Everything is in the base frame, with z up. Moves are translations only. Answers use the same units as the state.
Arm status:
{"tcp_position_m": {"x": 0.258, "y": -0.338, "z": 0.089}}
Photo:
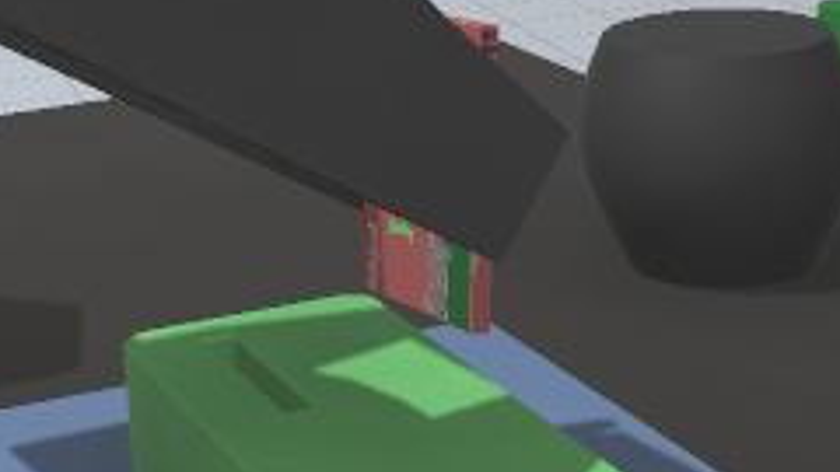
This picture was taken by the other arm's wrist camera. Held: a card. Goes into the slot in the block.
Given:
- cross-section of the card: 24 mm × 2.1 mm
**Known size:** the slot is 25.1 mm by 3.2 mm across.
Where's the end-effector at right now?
{"x": 0.258, "y": -0.338, "z": 0.089}
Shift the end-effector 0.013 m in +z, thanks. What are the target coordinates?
{"x": 0.258, "y": -0.338, "z": 0.102}
